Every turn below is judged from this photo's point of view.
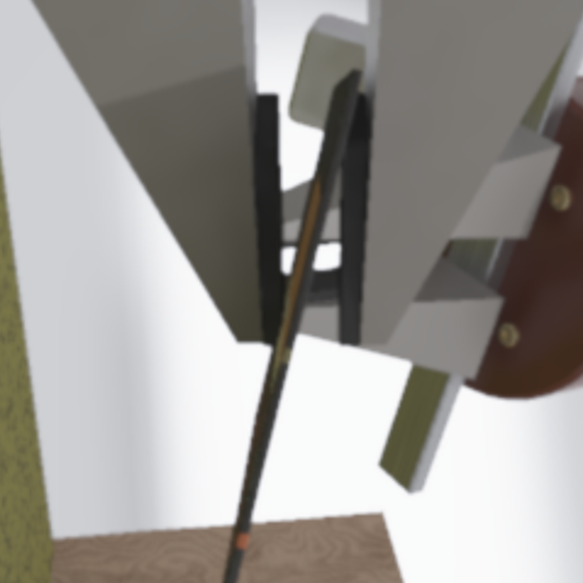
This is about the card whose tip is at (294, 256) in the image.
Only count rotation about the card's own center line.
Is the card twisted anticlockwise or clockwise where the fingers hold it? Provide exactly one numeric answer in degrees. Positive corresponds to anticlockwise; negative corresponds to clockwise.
-14
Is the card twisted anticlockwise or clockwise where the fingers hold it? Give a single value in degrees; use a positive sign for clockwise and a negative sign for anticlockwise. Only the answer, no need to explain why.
+14
